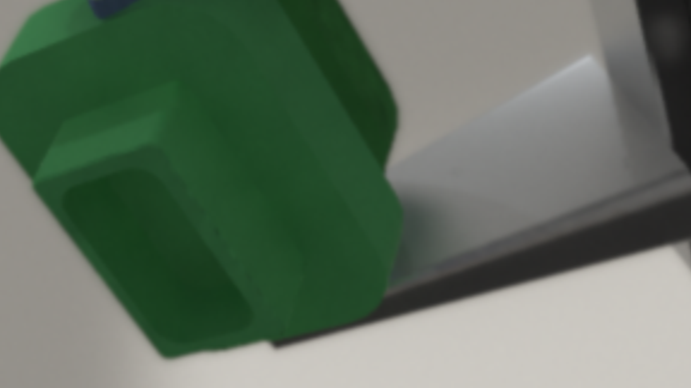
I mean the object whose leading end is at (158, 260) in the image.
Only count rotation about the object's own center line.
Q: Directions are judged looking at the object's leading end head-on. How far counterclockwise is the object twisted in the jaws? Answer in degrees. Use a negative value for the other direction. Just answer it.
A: 12

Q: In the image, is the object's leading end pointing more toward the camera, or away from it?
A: toward
